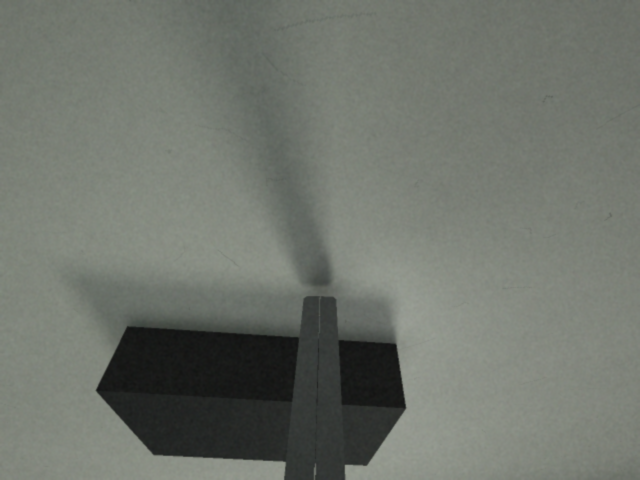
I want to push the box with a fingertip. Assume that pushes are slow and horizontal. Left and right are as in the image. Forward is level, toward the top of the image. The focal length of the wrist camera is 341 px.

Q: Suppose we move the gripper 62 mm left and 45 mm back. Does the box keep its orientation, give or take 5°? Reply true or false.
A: false
